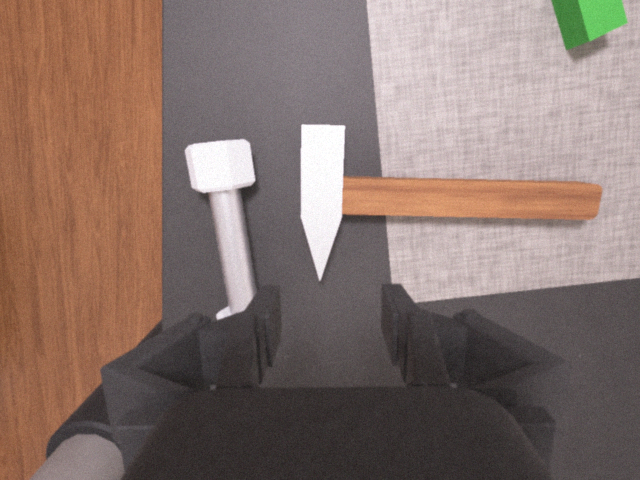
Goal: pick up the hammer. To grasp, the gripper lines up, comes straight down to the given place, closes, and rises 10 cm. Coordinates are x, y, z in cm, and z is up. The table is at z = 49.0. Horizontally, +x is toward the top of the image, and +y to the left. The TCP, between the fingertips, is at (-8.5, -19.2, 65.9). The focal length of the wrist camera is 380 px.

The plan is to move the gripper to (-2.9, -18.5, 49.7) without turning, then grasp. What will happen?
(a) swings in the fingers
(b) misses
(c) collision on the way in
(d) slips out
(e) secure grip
e

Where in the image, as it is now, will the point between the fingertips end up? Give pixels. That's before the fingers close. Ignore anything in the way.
(320, 152)

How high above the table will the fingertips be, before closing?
0.7 cm

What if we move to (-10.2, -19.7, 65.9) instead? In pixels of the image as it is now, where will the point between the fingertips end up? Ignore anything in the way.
(342, 345)

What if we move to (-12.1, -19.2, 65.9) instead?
(330, 384)
